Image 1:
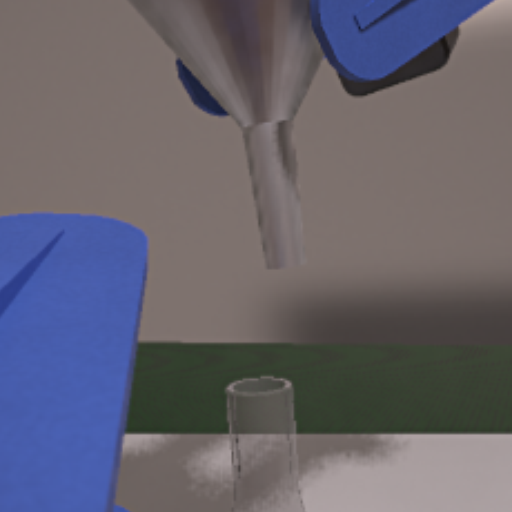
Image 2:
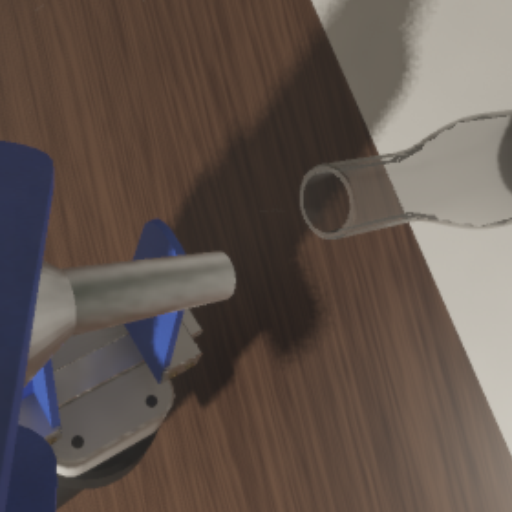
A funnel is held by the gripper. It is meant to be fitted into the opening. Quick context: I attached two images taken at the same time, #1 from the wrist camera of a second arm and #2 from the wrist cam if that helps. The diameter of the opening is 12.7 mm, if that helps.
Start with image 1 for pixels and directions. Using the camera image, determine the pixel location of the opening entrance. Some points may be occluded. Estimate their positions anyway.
[259, 385]
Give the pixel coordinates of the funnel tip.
[286, 265]
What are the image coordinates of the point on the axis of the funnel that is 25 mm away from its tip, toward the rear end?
[270, 151]
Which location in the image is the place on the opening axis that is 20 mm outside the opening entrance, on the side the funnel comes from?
[252, 301]
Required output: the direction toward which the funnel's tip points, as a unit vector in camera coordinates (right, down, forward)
[0.14, 0.98, 0.16]
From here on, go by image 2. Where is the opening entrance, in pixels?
[325, 202]
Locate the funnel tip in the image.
[221, 275]
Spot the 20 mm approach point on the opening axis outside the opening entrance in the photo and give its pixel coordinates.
[248, 217]
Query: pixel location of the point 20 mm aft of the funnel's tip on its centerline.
[122, 292]
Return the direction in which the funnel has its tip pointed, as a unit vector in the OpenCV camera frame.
[0.89, -0.12, 0.45]
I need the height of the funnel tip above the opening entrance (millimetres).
28.1 mm
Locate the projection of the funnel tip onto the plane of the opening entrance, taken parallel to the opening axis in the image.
[331, 248]
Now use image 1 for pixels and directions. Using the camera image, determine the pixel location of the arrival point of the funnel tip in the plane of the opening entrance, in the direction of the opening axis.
[294, 388]
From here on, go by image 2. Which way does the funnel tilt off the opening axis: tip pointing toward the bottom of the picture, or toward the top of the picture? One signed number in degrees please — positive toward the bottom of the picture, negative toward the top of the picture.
3
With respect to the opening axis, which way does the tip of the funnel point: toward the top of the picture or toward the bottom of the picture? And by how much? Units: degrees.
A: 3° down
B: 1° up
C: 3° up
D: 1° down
A
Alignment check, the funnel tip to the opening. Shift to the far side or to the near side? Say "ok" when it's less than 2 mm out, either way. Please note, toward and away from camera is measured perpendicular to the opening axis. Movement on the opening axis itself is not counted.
ok
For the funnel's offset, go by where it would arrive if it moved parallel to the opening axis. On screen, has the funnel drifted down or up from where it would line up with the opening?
Down
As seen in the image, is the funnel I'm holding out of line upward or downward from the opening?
downward
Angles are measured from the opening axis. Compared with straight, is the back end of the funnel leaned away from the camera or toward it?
Away from the camera
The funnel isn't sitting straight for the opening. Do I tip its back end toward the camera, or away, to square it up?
Toward
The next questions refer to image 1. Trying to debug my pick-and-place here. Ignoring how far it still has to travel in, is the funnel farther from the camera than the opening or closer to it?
Closer
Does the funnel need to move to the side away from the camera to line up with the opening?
Yes
